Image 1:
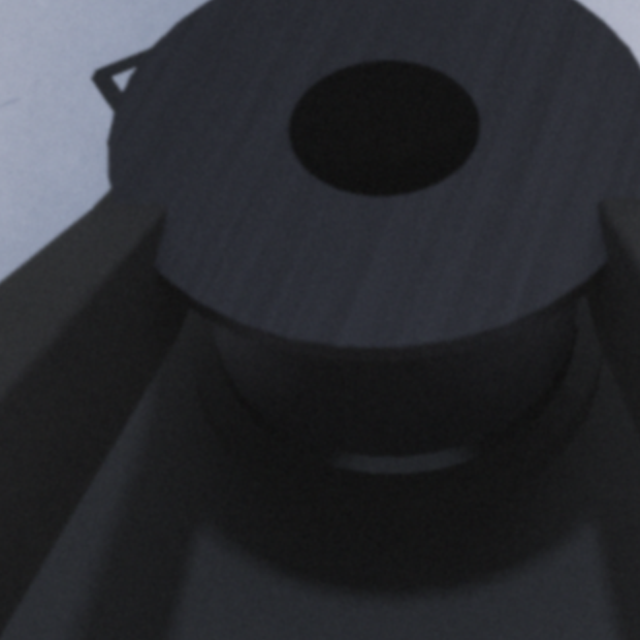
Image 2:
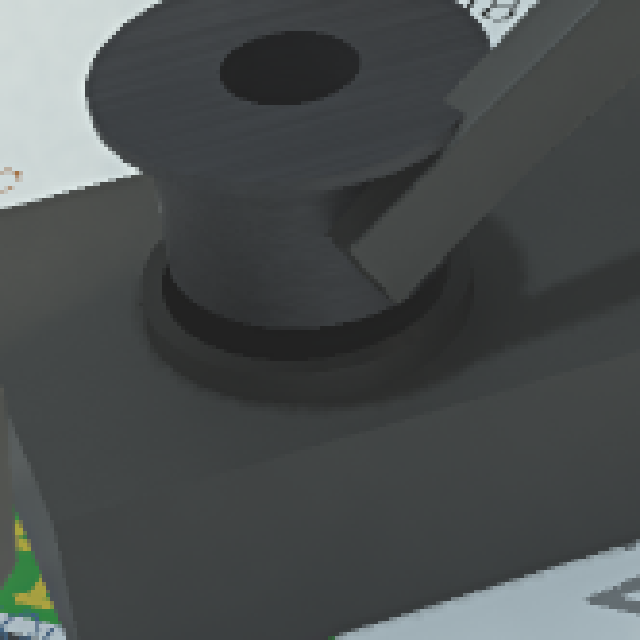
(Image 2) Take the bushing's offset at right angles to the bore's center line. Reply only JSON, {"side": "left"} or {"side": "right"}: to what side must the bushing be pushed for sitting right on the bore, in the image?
{"side": "left"}
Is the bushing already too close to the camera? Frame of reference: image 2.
No
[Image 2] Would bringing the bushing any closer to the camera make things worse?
No
